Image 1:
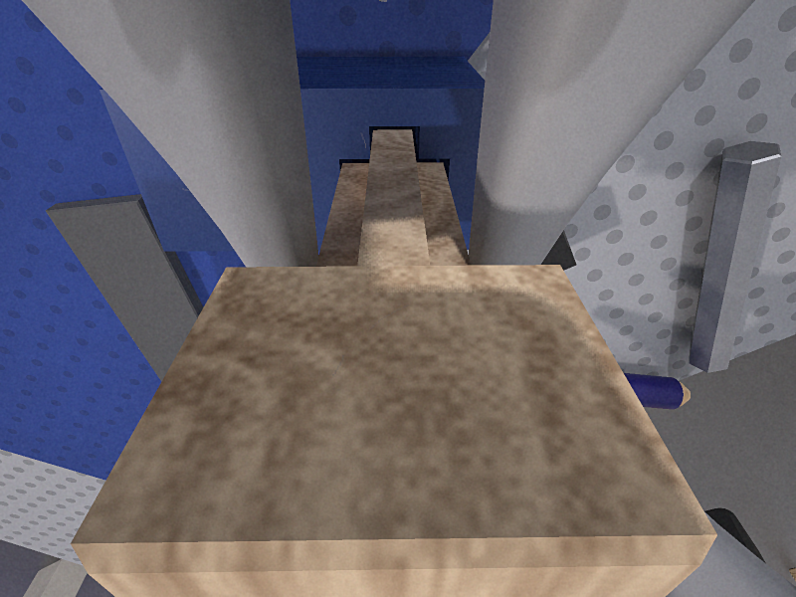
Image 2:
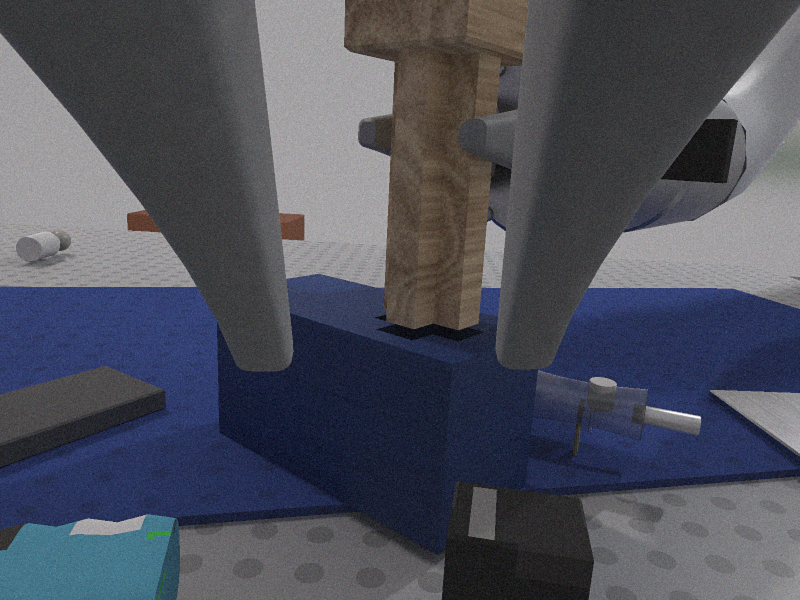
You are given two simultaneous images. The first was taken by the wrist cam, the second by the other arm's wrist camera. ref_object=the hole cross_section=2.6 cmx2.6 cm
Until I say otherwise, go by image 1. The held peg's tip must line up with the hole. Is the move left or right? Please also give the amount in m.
right, 0.0004 m
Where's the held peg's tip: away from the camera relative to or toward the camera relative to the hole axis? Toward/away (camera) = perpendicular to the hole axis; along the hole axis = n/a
toward
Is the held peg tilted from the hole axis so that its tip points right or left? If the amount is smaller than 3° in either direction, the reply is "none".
none
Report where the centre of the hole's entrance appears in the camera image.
(394,182)
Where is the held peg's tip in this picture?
(393,180)
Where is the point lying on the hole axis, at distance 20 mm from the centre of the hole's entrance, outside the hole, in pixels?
(395,220)
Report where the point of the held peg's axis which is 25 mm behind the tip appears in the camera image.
(393,232)
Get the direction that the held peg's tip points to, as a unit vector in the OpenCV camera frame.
[-0.01, -0.61, 0.79]
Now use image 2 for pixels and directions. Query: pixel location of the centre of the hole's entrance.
(427,324)
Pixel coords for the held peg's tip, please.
(429,316)
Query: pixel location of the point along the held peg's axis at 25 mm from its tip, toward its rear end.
(436,216)
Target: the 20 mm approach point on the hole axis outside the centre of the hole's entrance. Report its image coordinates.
(433,244)
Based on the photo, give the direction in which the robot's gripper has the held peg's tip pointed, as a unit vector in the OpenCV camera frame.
[-0.05, 0.97, 0.24]
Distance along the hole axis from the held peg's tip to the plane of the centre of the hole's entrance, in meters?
0.0018 m
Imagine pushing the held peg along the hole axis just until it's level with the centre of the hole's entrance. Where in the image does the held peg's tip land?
(429,323)
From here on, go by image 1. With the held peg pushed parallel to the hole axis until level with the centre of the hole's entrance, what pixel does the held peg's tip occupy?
(392,177)
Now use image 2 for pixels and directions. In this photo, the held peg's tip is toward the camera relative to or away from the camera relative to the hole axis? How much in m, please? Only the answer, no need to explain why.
away, 0.0012 m
